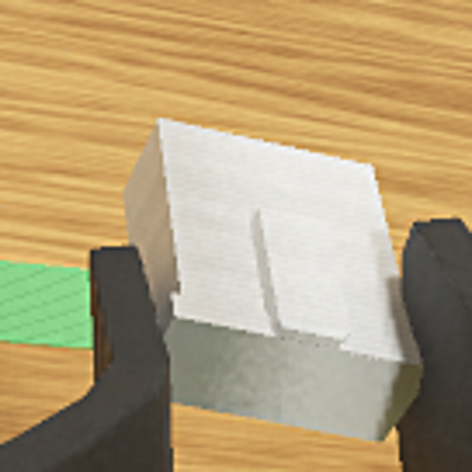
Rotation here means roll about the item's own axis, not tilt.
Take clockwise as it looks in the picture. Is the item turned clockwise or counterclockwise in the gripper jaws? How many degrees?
20° clockwise
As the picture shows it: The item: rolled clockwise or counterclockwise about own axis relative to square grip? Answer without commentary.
Clockwise
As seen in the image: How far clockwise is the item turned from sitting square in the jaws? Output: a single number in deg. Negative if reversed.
20
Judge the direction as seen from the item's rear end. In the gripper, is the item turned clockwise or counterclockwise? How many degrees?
20° clockwise
